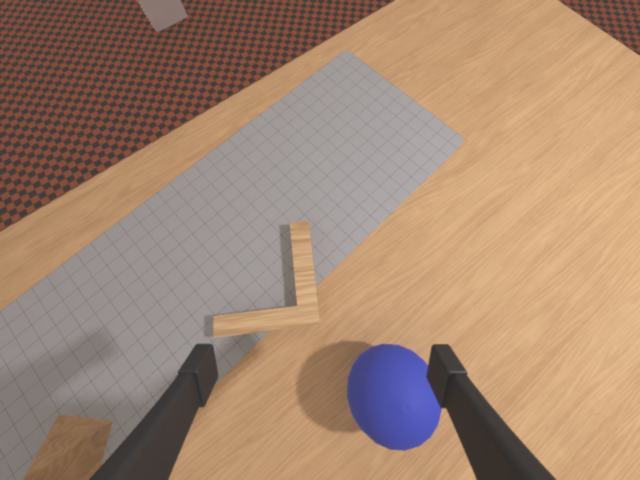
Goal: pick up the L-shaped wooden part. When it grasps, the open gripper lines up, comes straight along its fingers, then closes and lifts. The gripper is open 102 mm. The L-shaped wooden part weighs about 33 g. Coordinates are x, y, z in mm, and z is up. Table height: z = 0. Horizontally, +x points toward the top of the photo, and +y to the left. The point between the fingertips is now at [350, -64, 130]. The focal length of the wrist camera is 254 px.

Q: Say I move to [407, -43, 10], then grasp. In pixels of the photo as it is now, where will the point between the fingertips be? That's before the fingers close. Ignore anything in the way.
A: [300, 275]

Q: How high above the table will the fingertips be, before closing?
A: 10 mm

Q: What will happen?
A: It's held firmly, and lifts cleanly.

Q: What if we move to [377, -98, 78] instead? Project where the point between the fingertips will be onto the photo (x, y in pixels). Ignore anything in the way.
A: [370, 305]

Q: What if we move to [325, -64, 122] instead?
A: [322, 413]

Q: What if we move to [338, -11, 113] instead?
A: [223, 379]
